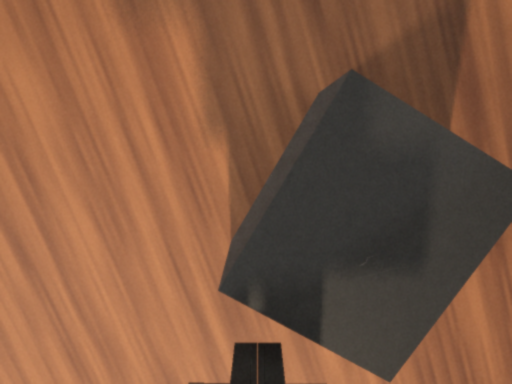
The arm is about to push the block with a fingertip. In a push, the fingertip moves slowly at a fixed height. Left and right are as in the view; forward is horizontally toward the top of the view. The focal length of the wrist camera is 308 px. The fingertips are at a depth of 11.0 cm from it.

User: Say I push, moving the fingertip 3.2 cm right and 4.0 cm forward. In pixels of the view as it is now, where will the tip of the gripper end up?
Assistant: (353, 265)

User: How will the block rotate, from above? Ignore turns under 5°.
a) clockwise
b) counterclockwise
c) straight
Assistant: b

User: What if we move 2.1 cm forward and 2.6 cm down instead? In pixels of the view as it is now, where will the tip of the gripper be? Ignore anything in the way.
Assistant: (258, 281)

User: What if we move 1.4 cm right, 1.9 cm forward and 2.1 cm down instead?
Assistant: (292, 292)

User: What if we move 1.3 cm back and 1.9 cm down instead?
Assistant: (257, 365)
